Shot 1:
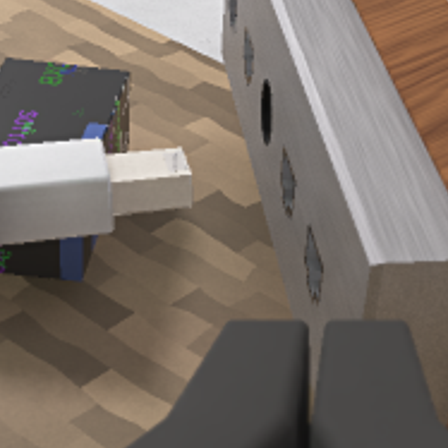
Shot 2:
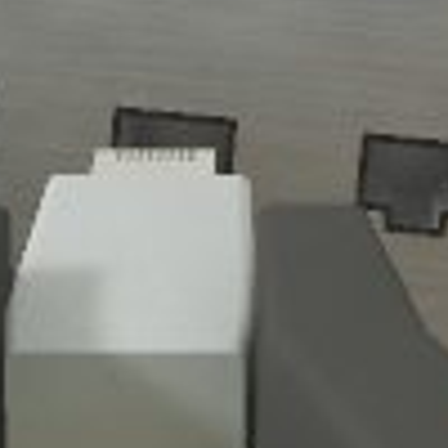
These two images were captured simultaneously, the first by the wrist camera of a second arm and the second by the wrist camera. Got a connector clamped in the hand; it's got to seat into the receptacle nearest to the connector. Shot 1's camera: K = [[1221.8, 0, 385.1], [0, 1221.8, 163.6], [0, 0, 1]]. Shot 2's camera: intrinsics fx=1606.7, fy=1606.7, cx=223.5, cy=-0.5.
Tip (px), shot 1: [187, 175]
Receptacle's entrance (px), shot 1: [287, 181]
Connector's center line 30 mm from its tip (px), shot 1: [24, 192]
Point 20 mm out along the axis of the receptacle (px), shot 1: [185, 182]
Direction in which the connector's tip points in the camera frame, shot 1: [0.95, -0.10, 0.28]
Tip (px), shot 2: [156, 181]
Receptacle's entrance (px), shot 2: [172, 150]
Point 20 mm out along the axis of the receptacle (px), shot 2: [154, 198]
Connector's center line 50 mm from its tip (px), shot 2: [126, 416]
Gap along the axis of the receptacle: 19.6 mm
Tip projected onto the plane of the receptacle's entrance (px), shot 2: [173, 136]
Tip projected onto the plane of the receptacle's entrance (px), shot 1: [288, 174]

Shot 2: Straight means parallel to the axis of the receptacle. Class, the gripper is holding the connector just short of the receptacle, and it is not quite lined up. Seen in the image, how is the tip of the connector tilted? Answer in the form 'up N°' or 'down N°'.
up 4°

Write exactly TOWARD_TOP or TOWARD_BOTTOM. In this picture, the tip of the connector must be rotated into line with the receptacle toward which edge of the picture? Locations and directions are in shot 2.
TOWARD_BOTTOM

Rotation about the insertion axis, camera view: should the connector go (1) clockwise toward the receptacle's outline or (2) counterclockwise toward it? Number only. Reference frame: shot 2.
1

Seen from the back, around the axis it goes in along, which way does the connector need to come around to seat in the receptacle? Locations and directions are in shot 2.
Clockwise

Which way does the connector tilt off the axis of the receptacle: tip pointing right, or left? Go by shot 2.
Left

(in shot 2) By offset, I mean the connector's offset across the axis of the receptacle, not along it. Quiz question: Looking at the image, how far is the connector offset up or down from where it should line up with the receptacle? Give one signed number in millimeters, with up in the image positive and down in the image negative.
+1.6 mm

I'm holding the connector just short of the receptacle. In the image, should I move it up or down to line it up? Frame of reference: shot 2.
down

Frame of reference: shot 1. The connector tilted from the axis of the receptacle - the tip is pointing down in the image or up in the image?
Up

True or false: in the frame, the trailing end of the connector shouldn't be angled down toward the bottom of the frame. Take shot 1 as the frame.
True
